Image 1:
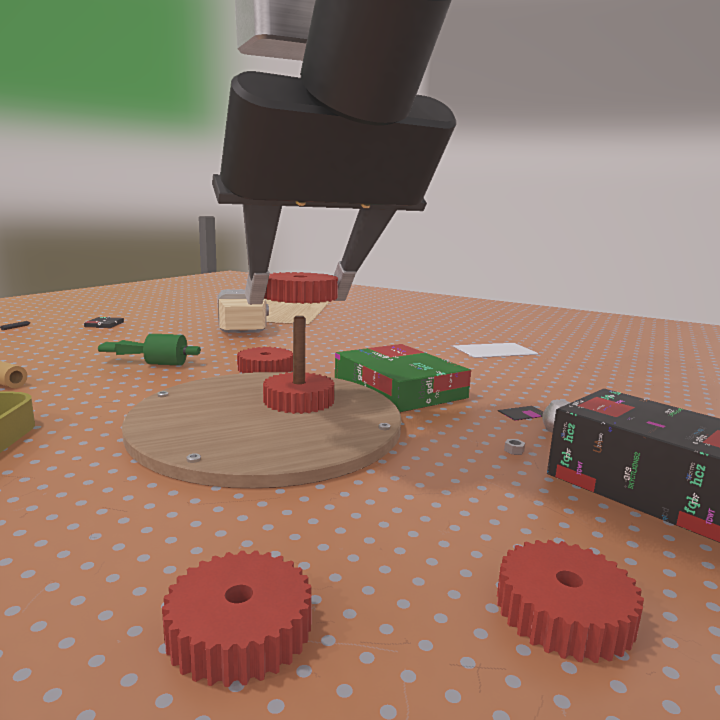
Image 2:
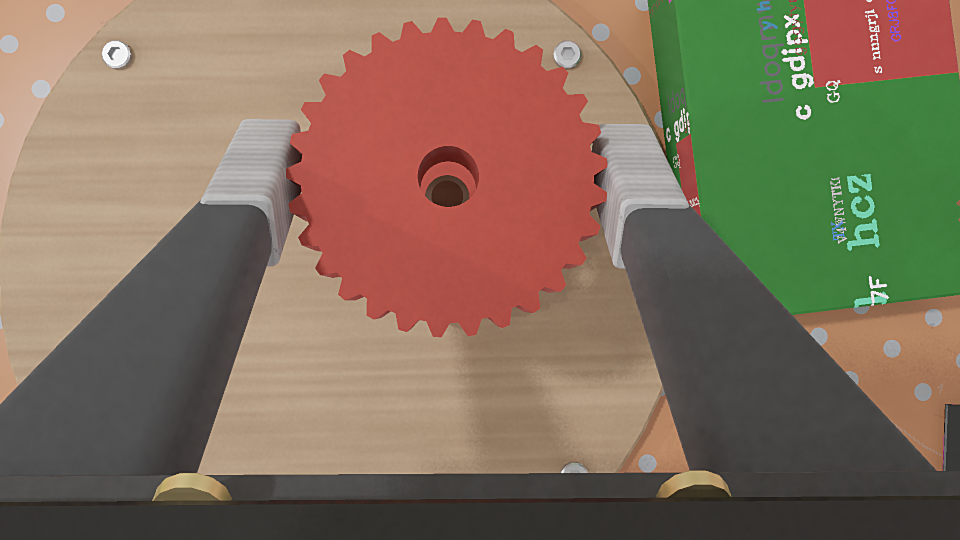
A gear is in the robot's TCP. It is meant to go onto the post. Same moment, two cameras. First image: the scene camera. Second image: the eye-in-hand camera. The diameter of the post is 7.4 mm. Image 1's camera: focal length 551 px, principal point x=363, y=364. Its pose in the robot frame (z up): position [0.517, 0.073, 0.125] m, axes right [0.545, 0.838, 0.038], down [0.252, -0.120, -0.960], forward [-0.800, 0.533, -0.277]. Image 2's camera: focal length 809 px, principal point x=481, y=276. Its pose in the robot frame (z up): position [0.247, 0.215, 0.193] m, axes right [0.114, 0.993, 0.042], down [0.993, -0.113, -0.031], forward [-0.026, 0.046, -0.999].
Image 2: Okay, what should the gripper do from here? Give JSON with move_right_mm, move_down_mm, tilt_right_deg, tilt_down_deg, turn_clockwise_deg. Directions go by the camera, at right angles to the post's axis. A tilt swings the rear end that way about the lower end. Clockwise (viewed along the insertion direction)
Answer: {"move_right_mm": -0.1, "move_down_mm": -0.4, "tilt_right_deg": 0, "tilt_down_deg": 0, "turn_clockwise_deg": 0}
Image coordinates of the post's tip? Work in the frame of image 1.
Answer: x=299, y=316
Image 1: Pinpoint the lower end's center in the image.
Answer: x=300, y=297
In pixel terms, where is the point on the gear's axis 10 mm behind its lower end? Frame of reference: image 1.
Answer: x=300, y=280
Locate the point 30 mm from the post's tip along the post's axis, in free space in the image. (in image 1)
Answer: x=299, y=264
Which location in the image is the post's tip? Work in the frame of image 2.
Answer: x=447, y=196
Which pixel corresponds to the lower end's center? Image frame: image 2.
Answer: x=448, y=189
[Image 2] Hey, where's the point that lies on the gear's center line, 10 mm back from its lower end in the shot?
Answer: x=448, y=178
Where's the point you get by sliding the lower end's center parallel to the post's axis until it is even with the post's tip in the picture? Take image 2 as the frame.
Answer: x=448, y=198
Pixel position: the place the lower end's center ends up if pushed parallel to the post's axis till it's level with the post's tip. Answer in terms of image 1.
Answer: x=300, y=316
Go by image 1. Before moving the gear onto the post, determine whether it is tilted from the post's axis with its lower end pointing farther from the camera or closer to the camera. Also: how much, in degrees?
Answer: 0.1° closer
